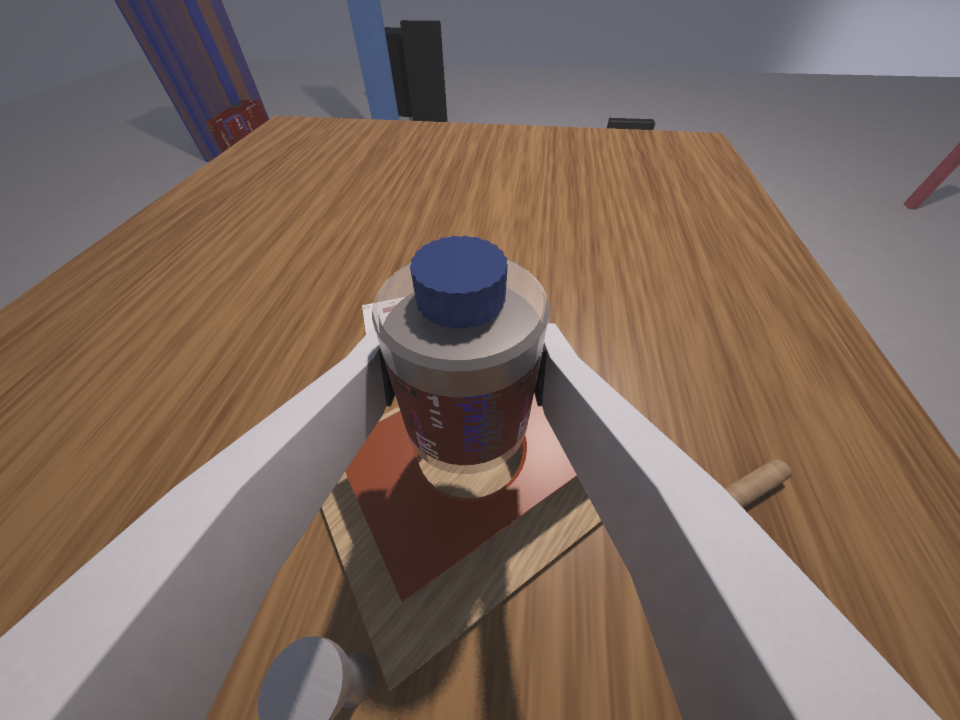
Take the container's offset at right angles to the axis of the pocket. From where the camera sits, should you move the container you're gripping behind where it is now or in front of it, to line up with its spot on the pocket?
Behind
